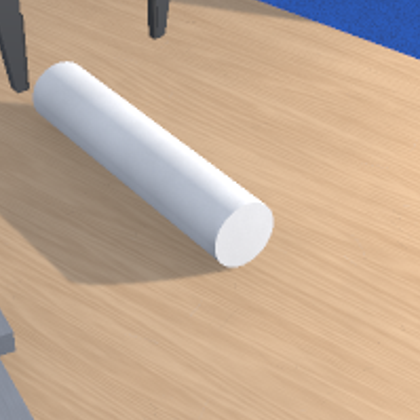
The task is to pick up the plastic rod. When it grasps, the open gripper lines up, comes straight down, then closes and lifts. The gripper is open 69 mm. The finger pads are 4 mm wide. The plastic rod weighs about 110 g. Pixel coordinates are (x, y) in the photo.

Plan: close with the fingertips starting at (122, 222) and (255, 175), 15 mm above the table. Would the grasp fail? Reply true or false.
false
